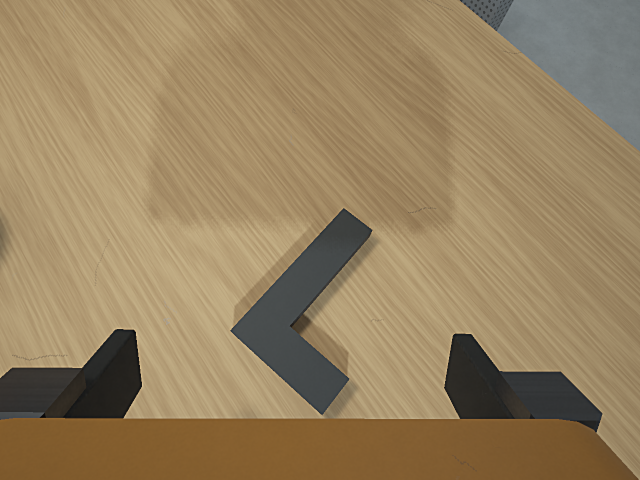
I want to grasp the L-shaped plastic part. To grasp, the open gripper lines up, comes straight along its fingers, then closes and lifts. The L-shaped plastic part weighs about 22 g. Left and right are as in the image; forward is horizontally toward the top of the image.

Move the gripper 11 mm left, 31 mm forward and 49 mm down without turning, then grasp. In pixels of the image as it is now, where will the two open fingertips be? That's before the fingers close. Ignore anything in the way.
[167, 298] and [381, 302]

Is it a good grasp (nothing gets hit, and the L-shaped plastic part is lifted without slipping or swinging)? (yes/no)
no

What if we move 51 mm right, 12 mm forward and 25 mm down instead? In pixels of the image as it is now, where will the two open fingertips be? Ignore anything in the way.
[295, 333] and [539, 336]

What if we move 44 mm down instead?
[177, 366] and [411, 368]

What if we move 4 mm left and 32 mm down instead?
[159, 363] and [409, 366]

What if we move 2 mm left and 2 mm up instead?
[133, 355] and [444, 358]

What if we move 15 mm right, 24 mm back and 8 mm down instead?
[184, 435] and [489, 434]

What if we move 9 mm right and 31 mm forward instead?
[180, 266] and [459, 272]

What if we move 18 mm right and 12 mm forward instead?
[199, 320] and [491, 325]

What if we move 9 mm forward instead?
[145, 329] and [443, 333]
